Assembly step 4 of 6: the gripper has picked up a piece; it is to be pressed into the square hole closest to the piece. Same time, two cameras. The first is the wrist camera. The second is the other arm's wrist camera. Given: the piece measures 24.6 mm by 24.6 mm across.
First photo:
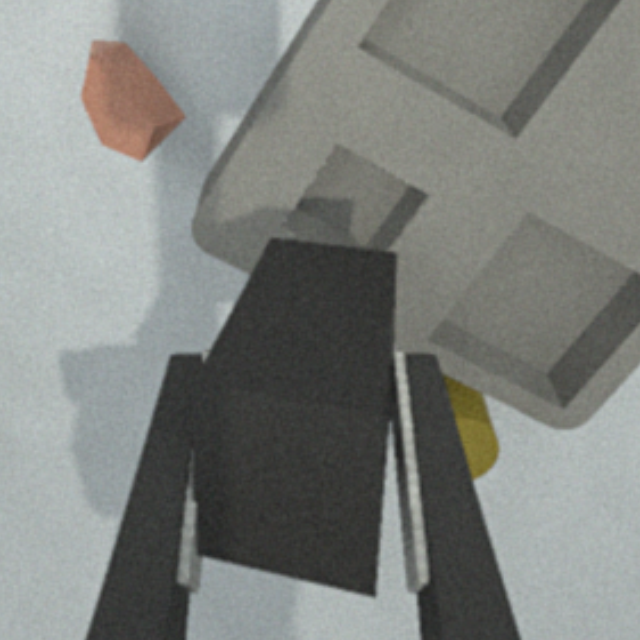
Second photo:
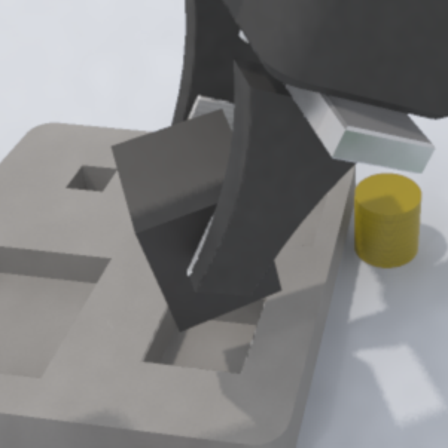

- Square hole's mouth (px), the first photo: [354, 212]
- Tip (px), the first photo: [331, 305]
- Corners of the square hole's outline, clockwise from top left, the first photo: [337, 146], [428, 196], [370, 274], [281, 228]
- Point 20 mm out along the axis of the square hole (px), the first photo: [363, 272]
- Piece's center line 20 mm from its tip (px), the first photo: [311, 379]
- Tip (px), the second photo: [217, 269]
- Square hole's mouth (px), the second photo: [206, 328]
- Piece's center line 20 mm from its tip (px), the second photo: [200, 221]
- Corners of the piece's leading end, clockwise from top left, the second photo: [155, 249], [250, 213], [282, 290], [179, 332]
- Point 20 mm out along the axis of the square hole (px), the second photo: [200, 271]
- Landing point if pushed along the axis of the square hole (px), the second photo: [224, 343]
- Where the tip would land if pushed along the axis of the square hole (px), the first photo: [326, 223]
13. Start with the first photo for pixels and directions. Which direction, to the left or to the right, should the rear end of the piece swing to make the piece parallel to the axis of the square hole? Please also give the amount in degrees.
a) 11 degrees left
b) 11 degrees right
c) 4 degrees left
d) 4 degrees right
b
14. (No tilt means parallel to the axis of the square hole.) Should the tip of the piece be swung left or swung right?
It should be swung left.
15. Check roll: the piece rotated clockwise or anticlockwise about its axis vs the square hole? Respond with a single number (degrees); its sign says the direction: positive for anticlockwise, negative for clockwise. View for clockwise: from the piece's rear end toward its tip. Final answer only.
31
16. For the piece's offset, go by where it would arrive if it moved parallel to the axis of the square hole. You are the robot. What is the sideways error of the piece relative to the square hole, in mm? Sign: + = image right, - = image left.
-6.9 mm
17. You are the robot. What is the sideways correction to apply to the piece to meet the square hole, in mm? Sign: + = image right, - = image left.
+6.9 mm
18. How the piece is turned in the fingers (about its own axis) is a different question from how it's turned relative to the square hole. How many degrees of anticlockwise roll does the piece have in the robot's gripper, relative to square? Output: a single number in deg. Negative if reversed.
-1
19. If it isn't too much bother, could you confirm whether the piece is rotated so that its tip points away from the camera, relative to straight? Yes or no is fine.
Yes
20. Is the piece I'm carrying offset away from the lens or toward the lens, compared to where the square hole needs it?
It's offset away from the lens.
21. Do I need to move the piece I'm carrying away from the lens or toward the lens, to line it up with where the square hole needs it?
I need to move it toward the lens.
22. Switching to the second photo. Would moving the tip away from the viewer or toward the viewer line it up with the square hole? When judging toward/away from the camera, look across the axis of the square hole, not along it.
Away
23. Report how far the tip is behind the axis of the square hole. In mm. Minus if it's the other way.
-6.0
